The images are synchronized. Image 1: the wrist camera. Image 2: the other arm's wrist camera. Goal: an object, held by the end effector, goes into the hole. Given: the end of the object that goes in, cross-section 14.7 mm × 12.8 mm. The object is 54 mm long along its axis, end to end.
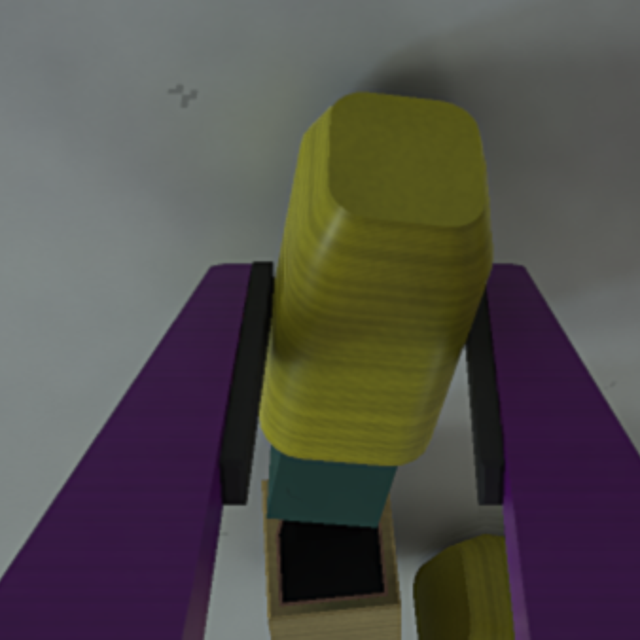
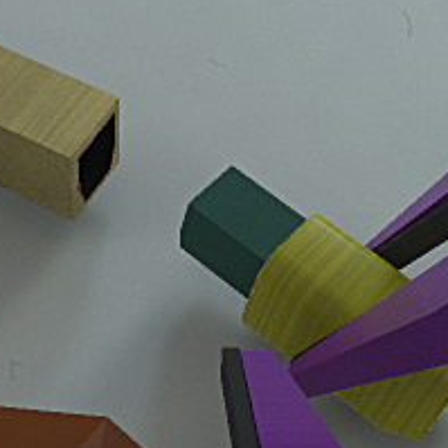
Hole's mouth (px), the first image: (329, 540)
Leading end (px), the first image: (323, 466)
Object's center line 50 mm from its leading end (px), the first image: (398, 185)
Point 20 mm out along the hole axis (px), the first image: (323, 474)
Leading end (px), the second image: (201, 209)
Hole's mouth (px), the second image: (97, 160)
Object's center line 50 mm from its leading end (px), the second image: (432, 382)
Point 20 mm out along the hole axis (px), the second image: (191, 203)
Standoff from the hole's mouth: 22.3 mm
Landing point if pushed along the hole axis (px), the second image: (97, 160)
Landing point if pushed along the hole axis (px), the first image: (329, 541)
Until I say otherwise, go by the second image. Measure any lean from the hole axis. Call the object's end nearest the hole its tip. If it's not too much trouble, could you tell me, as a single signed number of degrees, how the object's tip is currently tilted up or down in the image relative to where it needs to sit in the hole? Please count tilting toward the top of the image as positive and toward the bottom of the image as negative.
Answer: +12°
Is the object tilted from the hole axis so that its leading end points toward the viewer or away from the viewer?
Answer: Away
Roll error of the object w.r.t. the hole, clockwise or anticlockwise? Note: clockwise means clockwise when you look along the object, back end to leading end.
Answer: Clockwise
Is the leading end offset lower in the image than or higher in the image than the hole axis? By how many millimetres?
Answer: 0.0 mm
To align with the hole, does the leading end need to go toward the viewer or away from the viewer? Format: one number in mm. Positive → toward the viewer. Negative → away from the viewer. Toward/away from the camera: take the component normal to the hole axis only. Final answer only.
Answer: 0.0
